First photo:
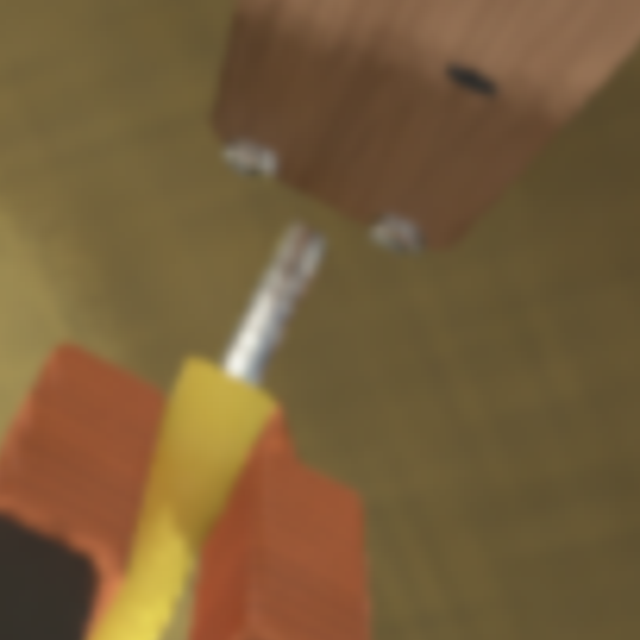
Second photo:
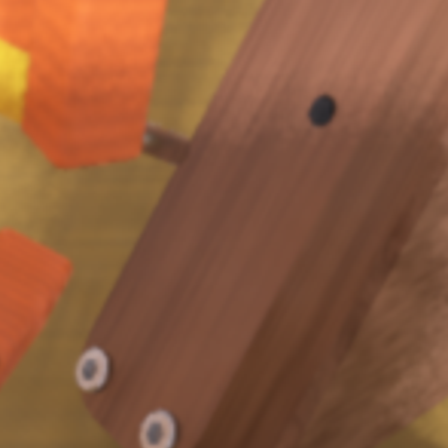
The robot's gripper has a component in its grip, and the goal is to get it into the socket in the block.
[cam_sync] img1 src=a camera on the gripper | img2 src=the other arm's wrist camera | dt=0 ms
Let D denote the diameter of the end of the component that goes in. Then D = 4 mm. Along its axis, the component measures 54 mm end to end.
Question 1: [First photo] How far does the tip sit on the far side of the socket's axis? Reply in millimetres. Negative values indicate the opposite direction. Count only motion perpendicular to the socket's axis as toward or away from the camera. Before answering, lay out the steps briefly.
The first photo: tip at (307, 233), socket at (471, 80)
The second photo: tip at (179, 150), socket at (322, 110)
Let g be the gap along the axis, d the offset away from the first photo's camera, and s the offset to the right in the first photo
s ≈ -6.1 mm
In the first photo it looks 16.9 mm out along the axis: 0.94 g + 0.35 d + 0.01 s = 16.9
In the second photo it looks 12.4 mm across the axis (down is positive): 1.0 d + 0.01 s = 12.4
Solving: g = 13.4 mm, d = 12.5 mm
Answer: +12.5
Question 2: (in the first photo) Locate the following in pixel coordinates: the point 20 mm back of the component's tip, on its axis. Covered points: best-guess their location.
(193, 457)
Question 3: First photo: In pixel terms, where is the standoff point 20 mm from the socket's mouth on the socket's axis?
(358, 311)
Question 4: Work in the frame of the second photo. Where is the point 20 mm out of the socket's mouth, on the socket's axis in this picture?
(219, 58)
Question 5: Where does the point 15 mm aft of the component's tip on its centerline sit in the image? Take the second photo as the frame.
(90, 114)
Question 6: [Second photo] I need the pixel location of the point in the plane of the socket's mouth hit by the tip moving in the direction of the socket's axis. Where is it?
(249, 178)
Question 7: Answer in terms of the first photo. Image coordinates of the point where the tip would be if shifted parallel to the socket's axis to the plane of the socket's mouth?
(378, 93)
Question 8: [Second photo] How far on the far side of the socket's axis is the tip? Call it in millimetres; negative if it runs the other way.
+7.0
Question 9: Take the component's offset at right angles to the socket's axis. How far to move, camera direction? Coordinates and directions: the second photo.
7.0 mm toward the camera.
